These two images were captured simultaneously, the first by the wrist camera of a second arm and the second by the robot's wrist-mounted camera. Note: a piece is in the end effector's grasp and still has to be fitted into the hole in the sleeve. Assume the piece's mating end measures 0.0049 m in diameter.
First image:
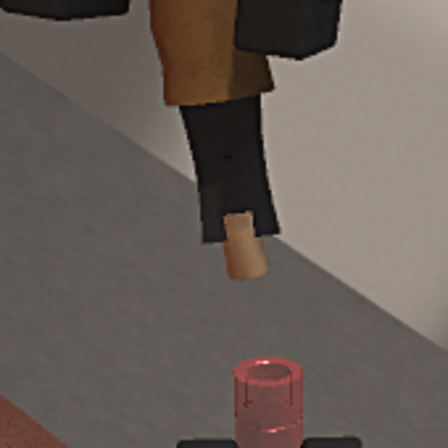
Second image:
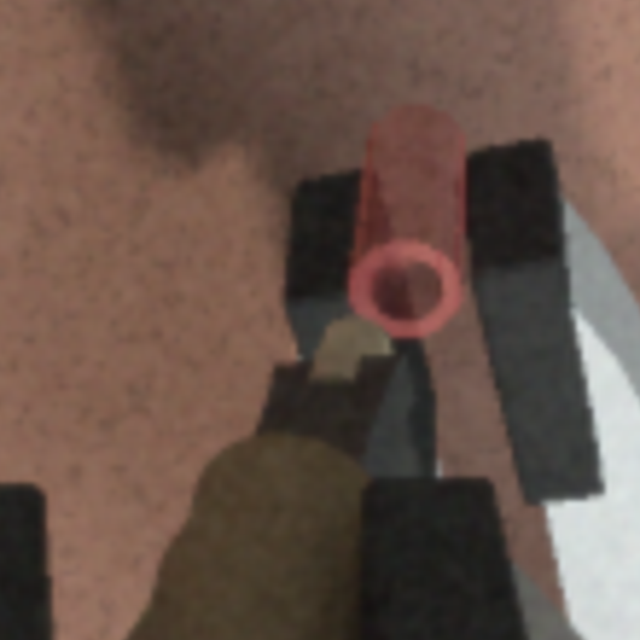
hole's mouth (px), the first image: [268, 370]
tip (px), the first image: [247, 274]
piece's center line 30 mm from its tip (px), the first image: [206, 10]
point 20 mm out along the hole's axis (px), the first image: [265, 212]
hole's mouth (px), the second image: [405, 290]
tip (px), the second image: [357, 344]
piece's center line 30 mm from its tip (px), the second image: [257, 613]
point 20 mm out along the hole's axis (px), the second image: [393, 442]
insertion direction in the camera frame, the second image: [0.09, -0.54, 0.84]
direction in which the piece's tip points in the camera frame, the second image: [0.22, -0.52, 0.83]
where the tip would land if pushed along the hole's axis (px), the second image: [367, 262]
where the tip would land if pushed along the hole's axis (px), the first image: [249, 361]
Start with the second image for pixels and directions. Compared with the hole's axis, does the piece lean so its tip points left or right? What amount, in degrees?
right, 8°
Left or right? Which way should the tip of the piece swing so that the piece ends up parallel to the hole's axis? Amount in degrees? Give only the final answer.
left, 8°
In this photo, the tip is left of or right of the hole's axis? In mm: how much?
left, 3.1 mm
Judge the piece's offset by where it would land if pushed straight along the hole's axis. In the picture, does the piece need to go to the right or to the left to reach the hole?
It needs to go to the right.
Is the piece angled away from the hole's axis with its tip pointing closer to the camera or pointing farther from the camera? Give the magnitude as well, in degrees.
0°
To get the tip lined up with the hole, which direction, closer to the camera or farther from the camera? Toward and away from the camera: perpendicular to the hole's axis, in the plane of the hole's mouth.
farther
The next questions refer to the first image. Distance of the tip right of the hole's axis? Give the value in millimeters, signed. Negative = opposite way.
-2.3
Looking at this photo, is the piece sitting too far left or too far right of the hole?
It's sitting too far left.
